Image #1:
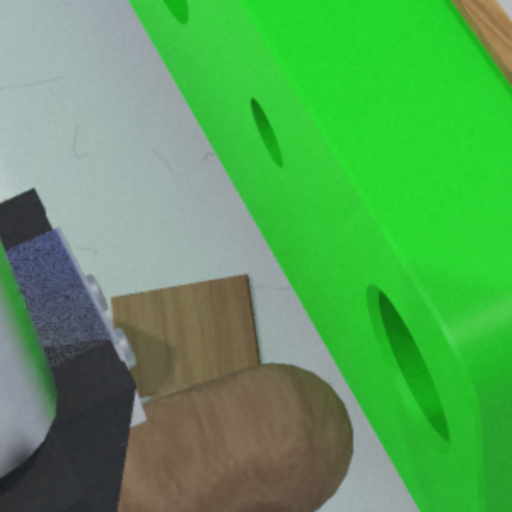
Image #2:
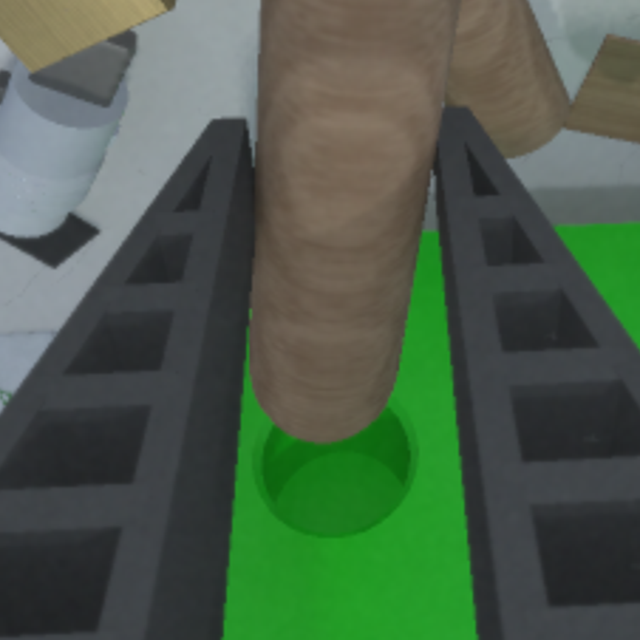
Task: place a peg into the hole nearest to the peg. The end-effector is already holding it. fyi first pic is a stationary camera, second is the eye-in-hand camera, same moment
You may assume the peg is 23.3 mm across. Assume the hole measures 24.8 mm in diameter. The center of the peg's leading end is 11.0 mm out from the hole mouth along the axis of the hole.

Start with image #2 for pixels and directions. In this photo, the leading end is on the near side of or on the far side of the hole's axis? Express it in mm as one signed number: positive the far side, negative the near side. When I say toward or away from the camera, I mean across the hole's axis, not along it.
+2
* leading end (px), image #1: (347,416)
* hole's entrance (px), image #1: (407,369)
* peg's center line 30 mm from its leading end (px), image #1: (151,485)
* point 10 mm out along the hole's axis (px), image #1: (346,397)
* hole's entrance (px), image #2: (335,451)
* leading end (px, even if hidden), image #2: (319,403)
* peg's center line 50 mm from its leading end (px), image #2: (342,179)
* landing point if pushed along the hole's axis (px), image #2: (323,441)
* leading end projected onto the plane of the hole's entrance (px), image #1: (414,385)
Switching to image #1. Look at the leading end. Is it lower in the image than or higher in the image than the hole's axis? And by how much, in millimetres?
lower, 3 mm
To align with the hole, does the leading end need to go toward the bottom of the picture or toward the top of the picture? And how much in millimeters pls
up, 3 mm
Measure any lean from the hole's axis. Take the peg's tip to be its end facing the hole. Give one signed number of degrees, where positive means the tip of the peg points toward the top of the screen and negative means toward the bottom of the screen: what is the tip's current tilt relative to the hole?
-6
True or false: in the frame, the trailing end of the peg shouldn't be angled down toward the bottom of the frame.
False
